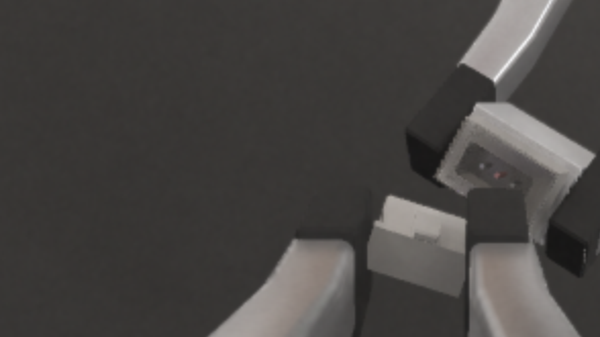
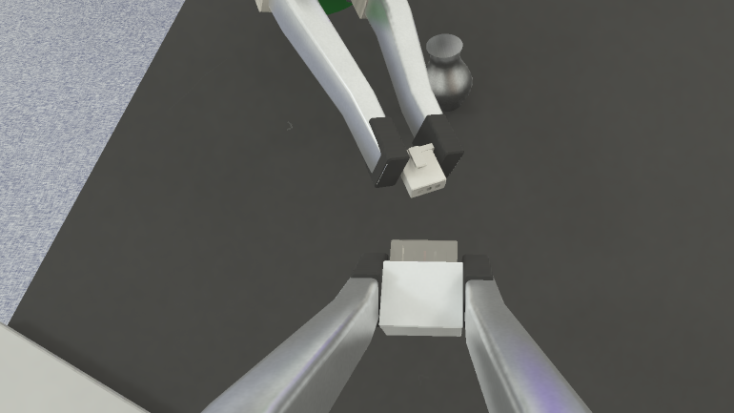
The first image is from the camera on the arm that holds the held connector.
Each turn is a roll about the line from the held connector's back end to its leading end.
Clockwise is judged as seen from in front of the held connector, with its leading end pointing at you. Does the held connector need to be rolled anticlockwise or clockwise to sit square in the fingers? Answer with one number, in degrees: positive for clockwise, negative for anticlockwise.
18

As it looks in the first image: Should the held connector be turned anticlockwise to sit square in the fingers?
Yes

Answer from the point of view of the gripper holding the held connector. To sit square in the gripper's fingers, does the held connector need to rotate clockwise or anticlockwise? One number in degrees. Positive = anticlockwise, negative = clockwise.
18
